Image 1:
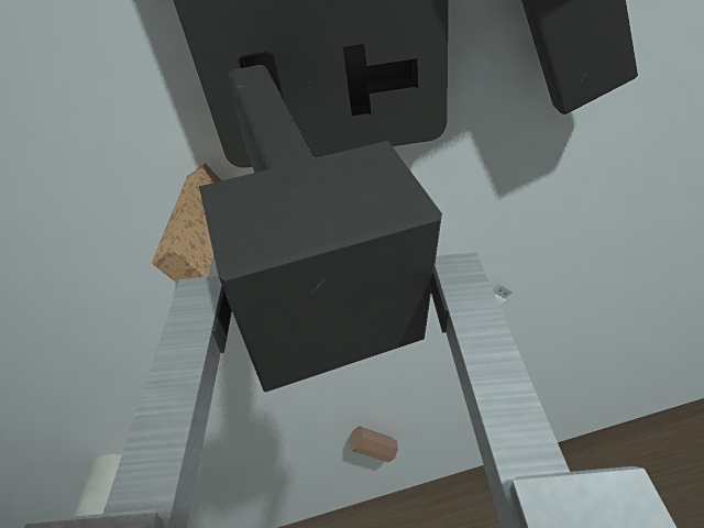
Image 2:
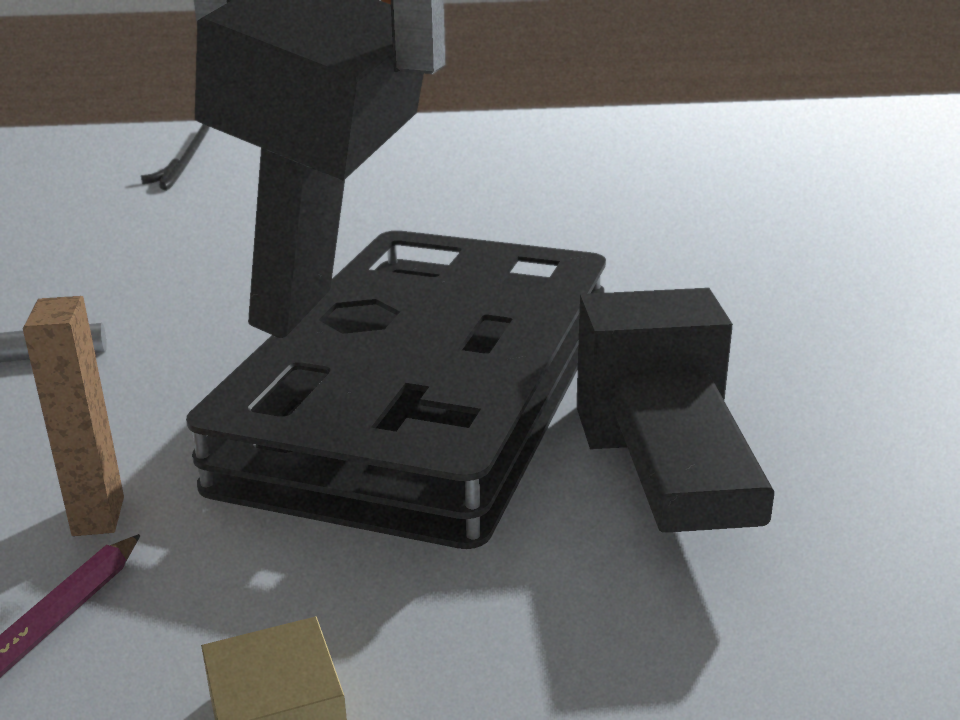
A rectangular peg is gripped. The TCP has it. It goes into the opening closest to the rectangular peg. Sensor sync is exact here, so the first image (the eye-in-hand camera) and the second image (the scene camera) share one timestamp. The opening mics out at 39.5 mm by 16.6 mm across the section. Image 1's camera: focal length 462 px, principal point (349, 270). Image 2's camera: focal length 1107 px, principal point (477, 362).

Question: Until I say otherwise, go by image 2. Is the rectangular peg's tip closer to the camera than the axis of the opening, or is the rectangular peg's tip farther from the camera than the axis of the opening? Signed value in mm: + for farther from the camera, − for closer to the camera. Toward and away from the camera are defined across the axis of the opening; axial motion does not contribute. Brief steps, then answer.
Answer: Image 2: tip at (290, 306), opening at (290, 388)
Image 1: tip at (255, 110), opening at (264, 96)
Let g be the gap along the axis, d the offset away from image 2's camera, and s the offset to the right in image 2
s ≈ 3.3 mm
In image 2 it looks 31.7 mm out along the axis: 0.87 g + 0.49 d = 31.7
In image 1 it looks -2.6 mm across the axis (right is positive): -0.82 d + 0.57 s = -2.6
Solving: g = 33.4 mm, d = 5.5 mm
So: 5.5

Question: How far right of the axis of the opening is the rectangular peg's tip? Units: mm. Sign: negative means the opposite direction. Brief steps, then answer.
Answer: Tip at (290, 306), opening at (290, 388)
Gap along the axis ≈ 33.4 mm
Pushed straight in, it lands at (298, 380)
Its miss has a component of 8.4 px right
Scale that way ≈ 2.53 px/mm
Offset = 8.4 / 2.53 = 3.3 mm
So: 3.3

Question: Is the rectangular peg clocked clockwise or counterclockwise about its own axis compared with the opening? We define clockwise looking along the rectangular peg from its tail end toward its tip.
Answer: clockwise

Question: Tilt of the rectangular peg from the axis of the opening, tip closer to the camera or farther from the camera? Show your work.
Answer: If it were straight, the rectangular peg would be seen about 65° from end-on
It's seen about 51° from end-on
Its tail end leans 65 - 51 = 14° closer to the camera, so its tip points farther from the camera
So: farther

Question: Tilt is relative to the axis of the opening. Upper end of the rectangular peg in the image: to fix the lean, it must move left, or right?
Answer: left
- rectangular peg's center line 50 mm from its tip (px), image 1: (283, 174)
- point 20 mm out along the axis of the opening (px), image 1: (261, 112)
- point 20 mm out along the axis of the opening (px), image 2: (285, 343)
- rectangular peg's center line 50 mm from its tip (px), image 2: (301, 198)
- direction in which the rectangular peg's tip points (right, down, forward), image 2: [-0.19, 0.73, 0.65]
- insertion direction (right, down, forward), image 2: [0.01, 0.88, 0.48]
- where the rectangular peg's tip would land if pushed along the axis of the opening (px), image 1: (262, 84)
